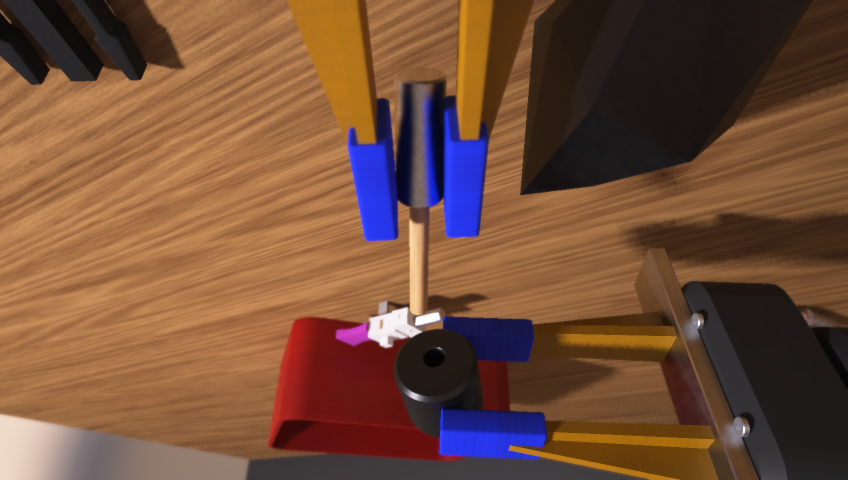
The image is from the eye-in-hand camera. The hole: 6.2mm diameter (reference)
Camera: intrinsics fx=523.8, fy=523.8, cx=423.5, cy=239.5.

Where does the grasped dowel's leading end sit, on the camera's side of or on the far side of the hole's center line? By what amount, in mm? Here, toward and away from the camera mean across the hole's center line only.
Far side, 2 mm
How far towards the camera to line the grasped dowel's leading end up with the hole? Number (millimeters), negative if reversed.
+2
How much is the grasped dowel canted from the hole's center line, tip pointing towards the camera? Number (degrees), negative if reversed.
+8.0
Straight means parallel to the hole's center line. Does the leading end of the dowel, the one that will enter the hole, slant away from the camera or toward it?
toward
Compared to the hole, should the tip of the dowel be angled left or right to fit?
Right.
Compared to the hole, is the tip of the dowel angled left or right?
Left.
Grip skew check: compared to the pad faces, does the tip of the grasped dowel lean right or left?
Left
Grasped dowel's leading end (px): [418, 309]
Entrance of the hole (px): [434, 356]
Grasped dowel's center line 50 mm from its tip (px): [420, 130]
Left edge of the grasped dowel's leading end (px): [410, 310]
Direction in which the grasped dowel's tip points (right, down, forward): [-0.01, 0.83, 0.55]
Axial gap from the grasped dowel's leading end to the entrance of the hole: 20 mm
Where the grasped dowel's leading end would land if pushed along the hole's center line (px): [430, 351]
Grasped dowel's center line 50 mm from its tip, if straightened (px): [375, 154]
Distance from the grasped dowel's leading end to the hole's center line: 2 mm
